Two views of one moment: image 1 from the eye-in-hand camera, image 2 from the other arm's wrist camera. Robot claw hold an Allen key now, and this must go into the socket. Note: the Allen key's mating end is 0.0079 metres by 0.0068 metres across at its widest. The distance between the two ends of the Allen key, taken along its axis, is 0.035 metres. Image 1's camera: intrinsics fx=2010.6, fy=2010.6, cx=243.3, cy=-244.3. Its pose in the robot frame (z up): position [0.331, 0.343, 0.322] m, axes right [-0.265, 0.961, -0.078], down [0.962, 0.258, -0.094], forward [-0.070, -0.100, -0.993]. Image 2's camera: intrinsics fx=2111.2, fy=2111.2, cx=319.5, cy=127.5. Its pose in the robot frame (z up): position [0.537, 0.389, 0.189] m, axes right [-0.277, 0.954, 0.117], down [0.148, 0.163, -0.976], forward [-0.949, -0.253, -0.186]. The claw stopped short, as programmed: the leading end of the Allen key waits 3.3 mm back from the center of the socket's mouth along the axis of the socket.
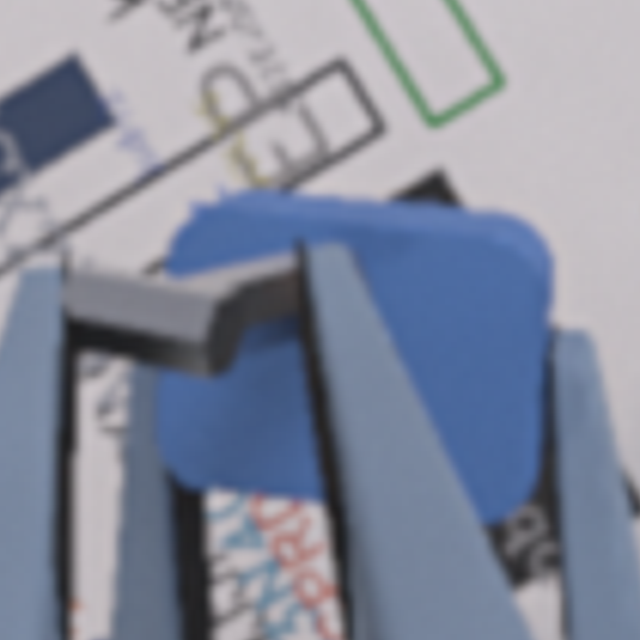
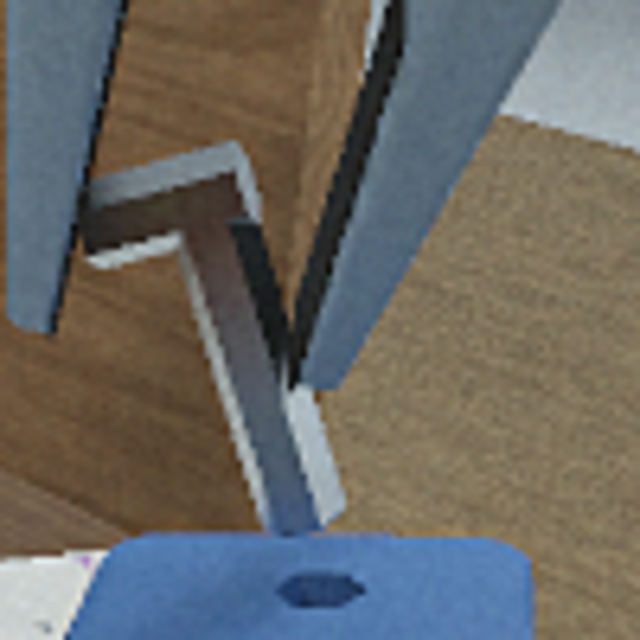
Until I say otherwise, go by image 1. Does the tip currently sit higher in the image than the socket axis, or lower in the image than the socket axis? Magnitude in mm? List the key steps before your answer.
Tip at (338, 283), socket at (357, 351)
Gap along the axis ≈ 3.3 mm
Pushed straight in, it lands at (344, 277)
Its miss has a component of 73.4 px up in the image
Scale that way ≈ 10.23 px/mm
Offset = 73.4 / 10.23 = 7.2 mm
Answer: 7.2 mm higher
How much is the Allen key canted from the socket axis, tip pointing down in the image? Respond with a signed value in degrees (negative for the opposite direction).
2
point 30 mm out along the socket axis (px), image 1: (301, 422)
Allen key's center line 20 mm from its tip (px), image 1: (243, 309)
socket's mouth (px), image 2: (320, 589)
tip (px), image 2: (306, 522)
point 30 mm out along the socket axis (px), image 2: (313, 249)
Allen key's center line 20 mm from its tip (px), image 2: (240, 311)
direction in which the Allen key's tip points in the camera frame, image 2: [0.29, 0.95, 0.15]
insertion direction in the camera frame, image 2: [0.02, 0.98, 0.19]
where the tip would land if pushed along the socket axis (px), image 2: (307, 557)
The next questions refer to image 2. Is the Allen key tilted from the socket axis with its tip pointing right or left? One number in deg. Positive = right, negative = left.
16
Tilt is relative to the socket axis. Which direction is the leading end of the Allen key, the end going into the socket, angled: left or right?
right
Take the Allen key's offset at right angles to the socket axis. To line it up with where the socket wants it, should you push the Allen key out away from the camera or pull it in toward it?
Pull in
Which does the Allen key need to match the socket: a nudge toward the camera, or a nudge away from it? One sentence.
It needs a nudge toward the camera.
